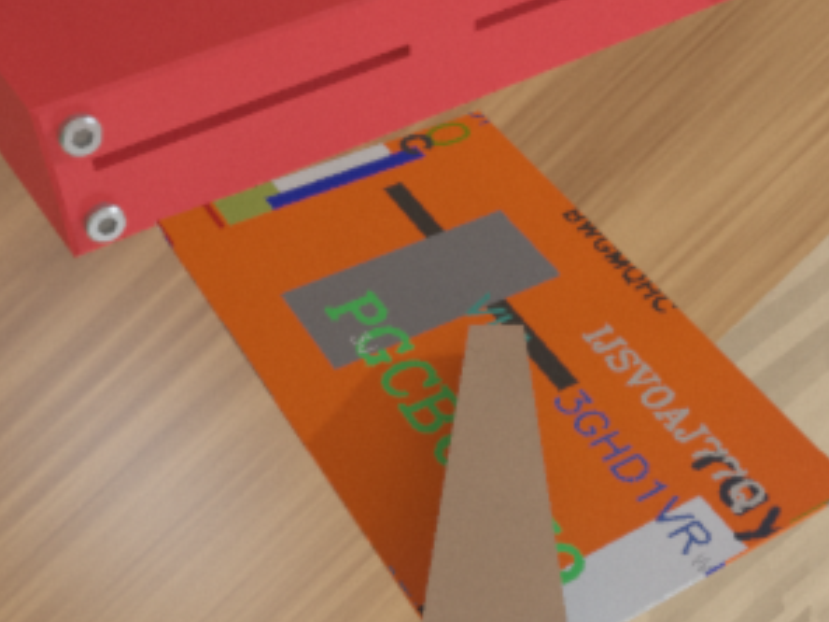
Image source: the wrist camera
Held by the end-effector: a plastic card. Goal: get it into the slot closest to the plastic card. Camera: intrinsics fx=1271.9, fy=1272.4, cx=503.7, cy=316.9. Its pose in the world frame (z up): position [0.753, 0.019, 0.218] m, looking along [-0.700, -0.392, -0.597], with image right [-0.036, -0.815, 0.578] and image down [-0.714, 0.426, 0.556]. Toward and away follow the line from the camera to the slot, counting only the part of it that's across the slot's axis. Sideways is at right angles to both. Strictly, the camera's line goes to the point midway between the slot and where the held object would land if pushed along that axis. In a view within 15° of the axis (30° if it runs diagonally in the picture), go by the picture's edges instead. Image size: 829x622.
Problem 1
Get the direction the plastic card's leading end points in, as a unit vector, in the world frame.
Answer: [0.07, -0.04, -1.00]

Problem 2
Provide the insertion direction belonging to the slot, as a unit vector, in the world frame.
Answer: [0.00, 0.00, -1.00]

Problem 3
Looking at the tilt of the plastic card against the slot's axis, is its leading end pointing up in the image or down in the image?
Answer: up

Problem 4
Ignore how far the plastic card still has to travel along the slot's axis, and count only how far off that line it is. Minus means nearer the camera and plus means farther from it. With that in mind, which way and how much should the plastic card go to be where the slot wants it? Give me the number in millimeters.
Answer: -2 mm

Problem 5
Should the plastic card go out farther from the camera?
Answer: No

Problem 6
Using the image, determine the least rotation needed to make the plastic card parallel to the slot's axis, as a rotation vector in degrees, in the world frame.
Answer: [2, 4, 0]

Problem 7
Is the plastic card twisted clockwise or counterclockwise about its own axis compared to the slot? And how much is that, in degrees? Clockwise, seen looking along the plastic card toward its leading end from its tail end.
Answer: 1° clockwise
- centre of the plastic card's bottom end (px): [326, 164]
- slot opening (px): [260, 104]
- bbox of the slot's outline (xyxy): [91, 43, 409, 171]
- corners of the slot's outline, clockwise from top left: [91, 158], [409, 43], [409, 56], [95, 171]
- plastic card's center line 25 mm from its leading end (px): [409, 263]
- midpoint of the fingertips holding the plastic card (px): [496, 362]
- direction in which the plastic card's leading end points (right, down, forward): [-0.54, -0.62, 0.56]
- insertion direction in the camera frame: [-0.58, -0.56, 0.60]
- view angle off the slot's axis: 39°
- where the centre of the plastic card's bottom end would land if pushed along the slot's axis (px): [269, 109]
